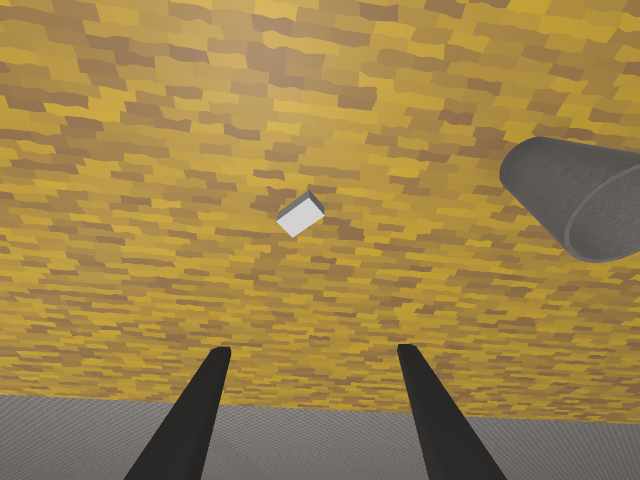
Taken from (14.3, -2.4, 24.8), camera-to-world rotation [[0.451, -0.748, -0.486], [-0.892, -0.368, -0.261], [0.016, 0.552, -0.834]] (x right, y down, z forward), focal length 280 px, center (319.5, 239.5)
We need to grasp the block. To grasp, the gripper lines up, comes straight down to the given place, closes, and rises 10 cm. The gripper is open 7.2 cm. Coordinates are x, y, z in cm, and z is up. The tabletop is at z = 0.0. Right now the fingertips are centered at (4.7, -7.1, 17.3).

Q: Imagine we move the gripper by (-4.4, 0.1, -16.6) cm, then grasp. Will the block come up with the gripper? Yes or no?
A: No

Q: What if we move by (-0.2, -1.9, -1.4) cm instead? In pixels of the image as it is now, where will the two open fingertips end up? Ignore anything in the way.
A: (273, 336) and (419, 334)

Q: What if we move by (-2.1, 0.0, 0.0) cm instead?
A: (217, 375) and (371, 372)
